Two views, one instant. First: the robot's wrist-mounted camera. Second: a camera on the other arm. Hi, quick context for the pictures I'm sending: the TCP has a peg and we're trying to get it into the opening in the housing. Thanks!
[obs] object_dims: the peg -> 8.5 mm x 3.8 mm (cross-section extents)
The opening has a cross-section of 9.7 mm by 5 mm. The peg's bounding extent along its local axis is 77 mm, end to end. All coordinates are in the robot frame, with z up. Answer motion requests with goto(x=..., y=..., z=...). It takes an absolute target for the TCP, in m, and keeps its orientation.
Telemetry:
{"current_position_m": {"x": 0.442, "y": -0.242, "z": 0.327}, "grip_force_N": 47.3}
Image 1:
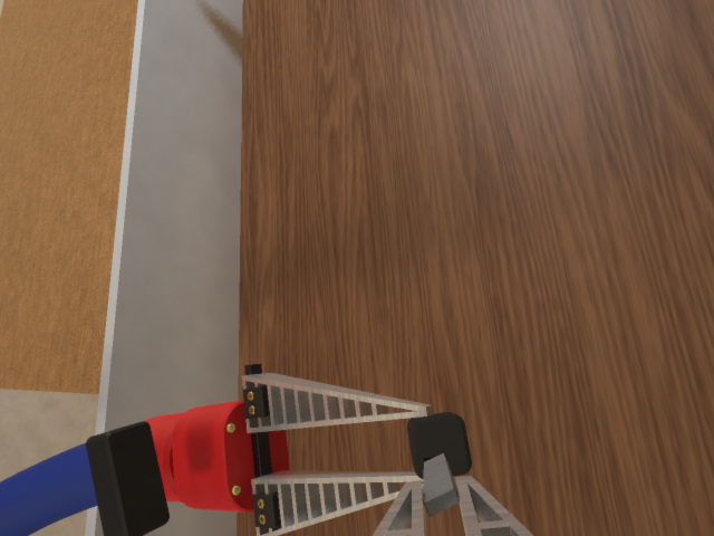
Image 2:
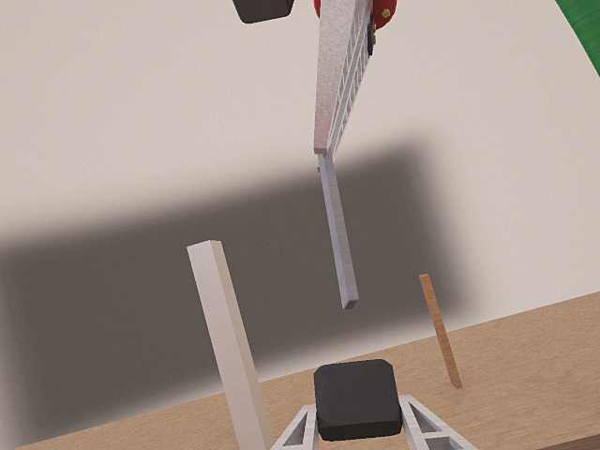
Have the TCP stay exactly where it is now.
goto(x=0.442, y=-0.242, z=0.327)
